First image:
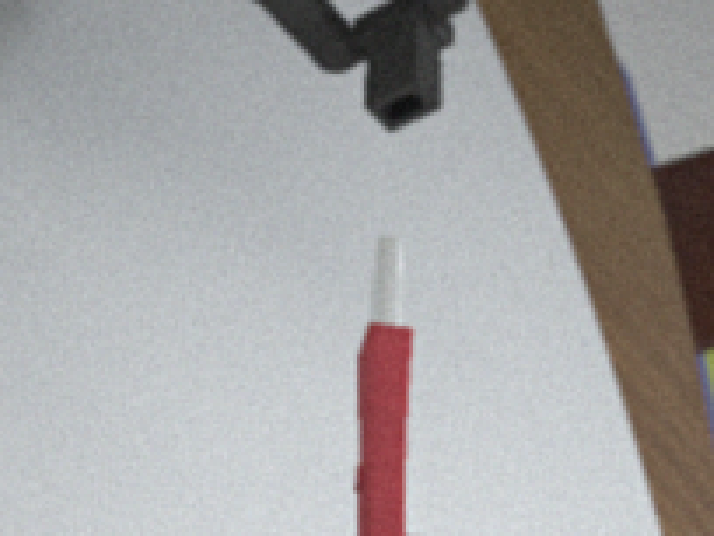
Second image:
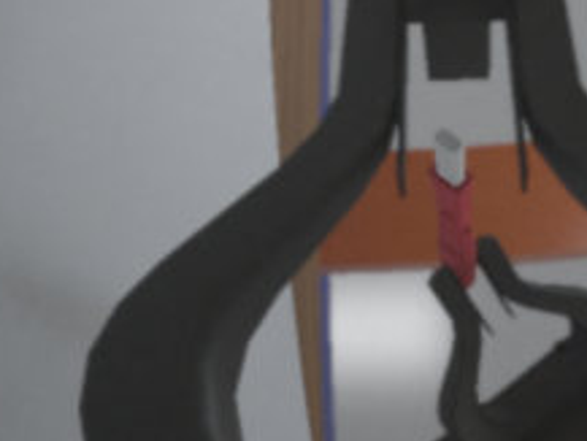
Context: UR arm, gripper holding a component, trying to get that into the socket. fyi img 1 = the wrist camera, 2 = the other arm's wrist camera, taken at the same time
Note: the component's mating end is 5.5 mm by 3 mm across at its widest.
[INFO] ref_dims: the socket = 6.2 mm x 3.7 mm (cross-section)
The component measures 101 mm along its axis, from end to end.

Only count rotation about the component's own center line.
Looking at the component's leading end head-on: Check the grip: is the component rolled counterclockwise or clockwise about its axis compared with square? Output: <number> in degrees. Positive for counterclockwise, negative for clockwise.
12
